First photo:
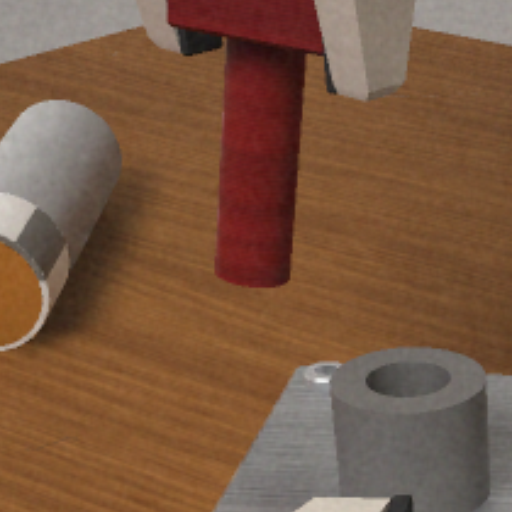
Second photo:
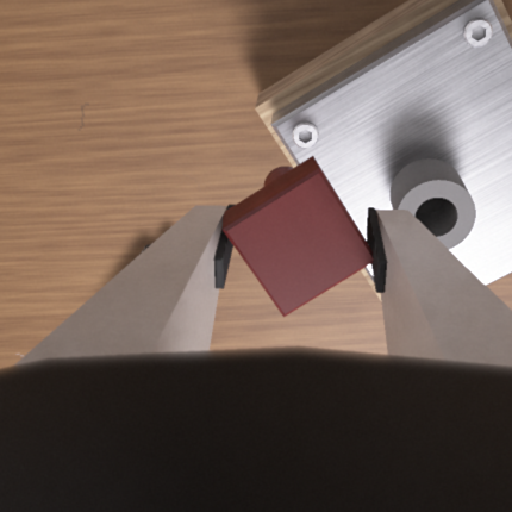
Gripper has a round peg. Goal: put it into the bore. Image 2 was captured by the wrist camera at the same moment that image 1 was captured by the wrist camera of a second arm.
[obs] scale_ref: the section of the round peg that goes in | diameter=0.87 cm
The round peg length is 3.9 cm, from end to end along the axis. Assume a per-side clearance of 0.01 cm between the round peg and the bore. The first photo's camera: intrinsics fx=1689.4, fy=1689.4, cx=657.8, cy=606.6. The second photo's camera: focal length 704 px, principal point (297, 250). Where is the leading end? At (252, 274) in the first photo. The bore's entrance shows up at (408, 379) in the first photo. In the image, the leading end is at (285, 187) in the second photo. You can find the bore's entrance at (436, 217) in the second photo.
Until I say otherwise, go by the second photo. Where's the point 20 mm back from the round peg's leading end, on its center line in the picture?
(292, 212)

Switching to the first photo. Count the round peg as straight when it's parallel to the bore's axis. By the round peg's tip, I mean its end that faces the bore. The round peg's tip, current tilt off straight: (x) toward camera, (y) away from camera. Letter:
x

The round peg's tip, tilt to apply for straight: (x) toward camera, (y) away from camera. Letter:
y

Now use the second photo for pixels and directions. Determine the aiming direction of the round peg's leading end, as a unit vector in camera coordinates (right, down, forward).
[-0.08, -0.31, 0.95]

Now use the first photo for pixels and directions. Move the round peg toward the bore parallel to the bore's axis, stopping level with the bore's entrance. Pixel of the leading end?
(254, 289)

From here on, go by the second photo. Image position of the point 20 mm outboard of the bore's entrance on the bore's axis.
(453, 261)

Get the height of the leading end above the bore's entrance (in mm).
2

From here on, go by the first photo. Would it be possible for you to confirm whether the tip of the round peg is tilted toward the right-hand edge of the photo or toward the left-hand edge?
It is tilted toward the left-hand edge.

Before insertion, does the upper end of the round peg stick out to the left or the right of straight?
right

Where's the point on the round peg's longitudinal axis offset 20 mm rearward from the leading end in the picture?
(263, 104)

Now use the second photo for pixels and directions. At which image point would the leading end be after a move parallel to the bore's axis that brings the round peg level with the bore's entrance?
(285, 183)

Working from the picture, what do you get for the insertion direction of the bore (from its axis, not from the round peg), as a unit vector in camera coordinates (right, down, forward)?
[0.01, -0.44, 0.90]

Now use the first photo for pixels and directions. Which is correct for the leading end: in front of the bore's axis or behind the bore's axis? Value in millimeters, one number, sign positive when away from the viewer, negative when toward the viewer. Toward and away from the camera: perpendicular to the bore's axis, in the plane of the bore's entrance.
28

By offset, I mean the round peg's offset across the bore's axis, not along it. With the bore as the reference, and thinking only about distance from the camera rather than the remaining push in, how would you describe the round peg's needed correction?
Closer to the camera

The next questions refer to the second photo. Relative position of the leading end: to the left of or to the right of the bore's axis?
left

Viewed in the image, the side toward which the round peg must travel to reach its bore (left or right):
Right
